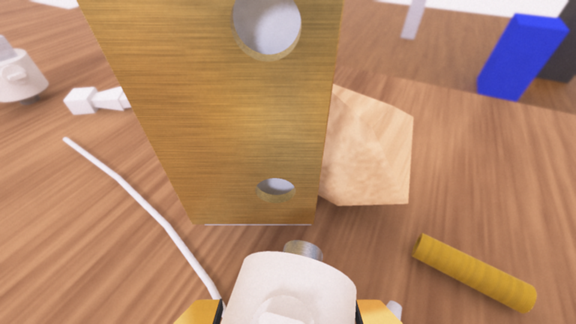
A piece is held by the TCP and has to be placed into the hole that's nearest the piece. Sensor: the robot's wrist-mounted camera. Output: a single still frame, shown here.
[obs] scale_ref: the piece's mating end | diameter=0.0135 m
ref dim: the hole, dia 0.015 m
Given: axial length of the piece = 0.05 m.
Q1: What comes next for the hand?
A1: Swing the piece's rear end 14° right, pivoting on its tip. Shift the piece 10.0 mm left and 8.7 mm towards the camera. Then slide it straight in.
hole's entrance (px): (275, 191)
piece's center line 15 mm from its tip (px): (294, 295)
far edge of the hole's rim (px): (276, 203)
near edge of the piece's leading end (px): (304, 241)
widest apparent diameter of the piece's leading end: 38 px
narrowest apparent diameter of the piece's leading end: 17 px
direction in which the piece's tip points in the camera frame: [0.24, -0.69, 0.68]
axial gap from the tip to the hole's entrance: 18.7 mm
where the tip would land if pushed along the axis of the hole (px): (301, 204)
